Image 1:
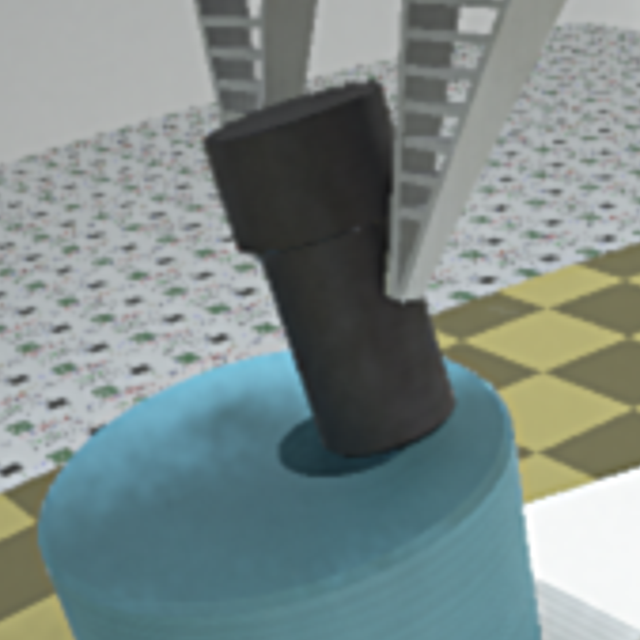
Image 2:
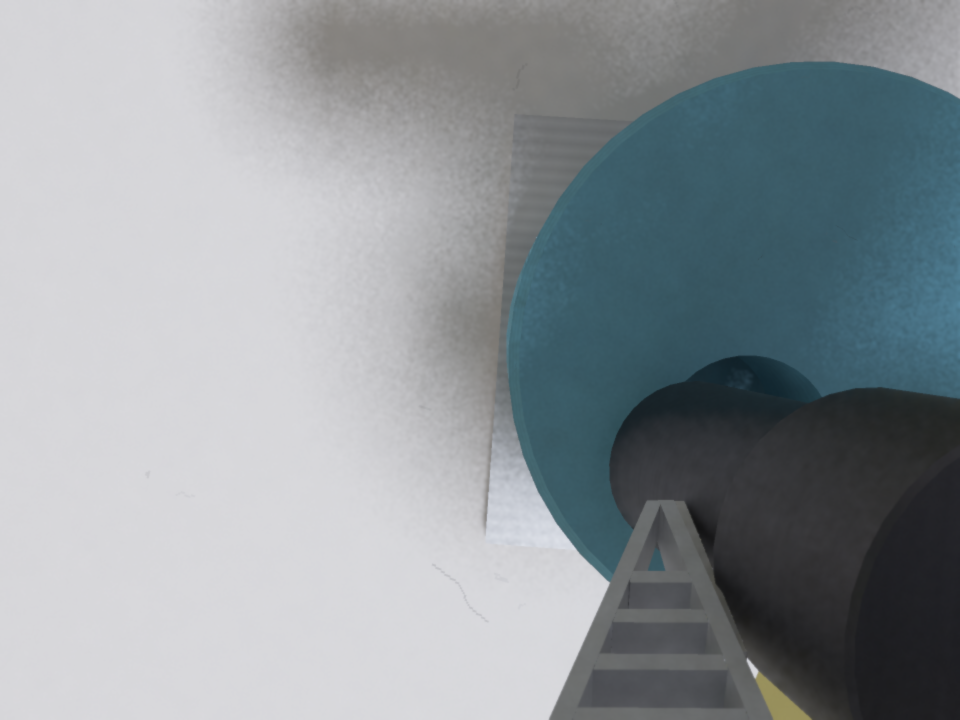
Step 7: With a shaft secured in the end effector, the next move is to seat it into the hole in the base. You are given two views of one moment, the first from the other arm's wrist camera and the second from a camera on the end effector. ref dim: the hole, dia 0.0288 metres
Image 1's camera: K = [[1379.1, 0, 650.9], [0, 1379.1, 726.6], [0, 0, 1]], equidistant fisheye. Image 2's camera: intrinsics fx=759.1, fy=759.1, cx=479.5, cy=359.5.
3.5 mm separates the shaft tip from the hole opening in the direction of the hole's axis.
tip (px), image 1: (391, 429)
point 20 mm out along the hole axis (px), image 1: (328, 351)
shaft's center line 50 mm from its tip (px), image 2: (900, 565)
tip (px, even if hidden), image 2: (686, 464)
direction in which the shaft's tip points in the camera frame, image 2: [-0.16, -0.06, 0.99]
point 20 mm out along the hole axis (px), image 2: (791, 465)
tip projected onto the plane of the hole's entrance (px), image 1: (394, 444)
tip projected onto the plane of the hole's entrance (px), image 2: (681, 459)
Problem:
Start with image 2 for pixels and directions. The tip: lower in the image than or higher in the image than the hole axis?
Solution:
lower
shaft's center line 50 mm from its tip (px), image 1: (316, 192)
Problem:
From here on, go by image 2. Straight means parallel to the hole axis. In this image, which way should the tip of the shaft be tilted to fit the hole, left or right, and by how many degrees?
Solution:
Right, 11 degrees
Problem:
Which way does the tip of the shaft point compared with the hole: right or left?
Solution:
Left
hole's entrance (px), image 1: (346, 438)
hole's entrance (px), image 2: (746, 440)
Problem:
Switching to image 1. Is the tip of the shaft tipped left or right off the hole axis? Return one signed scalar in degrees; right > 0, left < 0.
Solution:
7
